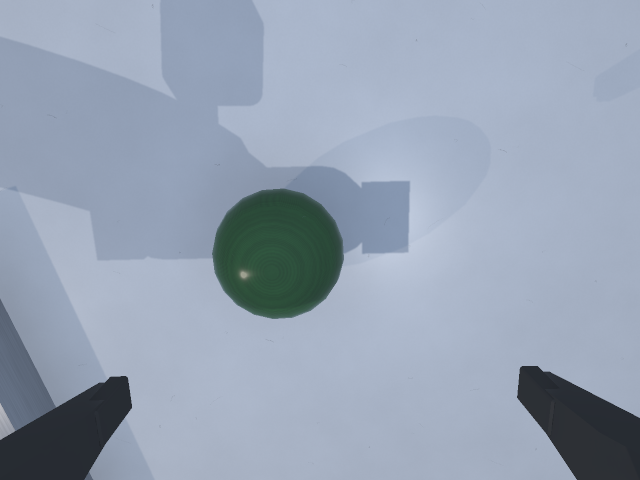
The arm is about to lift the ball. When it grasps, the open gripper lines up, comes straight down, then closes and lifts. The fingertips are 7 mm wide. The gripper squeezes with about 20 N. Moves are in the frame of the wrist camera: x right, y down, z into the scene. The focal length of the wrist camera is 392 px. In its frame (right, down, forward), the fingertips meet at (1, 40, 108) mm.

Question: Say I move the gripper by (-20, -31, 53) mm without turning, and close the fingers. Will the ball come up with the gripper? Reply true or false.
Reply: false

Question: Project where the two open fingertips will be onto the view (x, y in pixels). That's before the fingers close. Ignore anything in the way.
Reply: (146, 266) and (404, 260)

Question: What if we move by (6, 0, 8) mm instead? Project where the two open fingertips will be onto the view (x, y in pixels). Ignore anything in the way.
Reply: (165, 380) and (523, 371)

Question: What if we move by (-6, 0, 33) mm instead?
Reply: (157, 355) and (454, 348)

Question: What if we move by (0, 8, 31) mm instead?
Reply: (173, 380) and (473, 372)

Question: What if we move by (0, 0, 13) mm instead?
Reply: (151, 374) and (495, 365)

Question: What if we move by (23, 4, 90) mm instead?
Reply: (263, 330) and (473, 325)

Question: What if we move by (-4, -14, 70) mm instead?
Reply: (196, 301) and (429, 295)

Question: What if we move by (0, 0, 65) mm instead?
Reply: (202, 334) and (443, 328)
